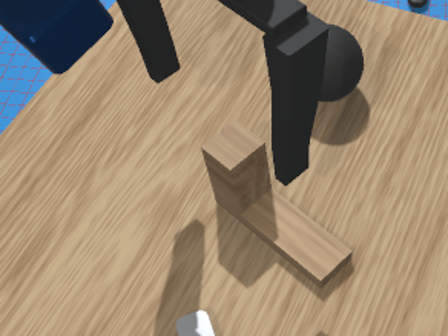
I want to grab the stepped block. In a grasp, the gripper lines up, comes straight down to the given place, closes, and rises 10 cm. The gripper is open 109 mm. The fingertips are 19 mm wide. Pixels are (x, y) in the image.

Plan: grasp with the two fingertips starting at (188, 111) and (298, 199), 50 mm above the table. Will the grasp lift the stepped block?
Yes
